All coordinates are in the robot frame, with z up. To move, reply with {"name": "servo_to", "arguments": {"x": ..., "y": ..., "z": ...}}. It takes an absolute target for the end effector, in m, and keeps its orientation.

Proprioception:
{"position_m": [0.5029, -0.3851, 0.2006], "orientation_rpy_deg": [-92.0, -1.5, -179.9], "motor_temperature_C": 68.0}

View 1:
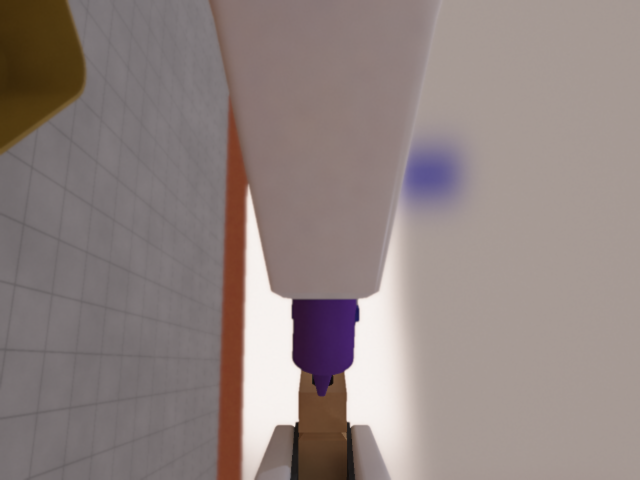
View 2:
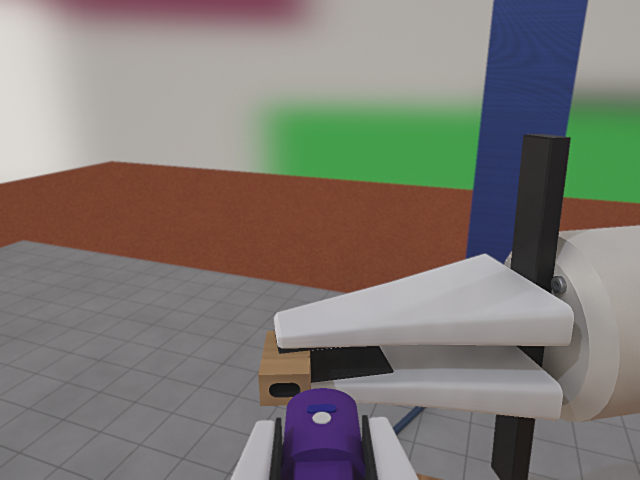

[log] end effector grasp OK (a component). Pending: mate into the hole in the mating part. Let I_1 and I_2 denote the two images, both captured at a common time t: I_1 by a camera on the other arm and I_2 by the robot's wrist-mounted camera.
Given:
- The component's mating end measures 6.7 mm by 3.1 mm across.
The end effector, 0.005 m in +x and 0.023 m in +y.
{"name": "servo_to", "arguments": {"x": 0.5079, "y": -0.3621, "z": 0.2006}}
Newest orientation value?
[-92.0, -1.5, -179.9]
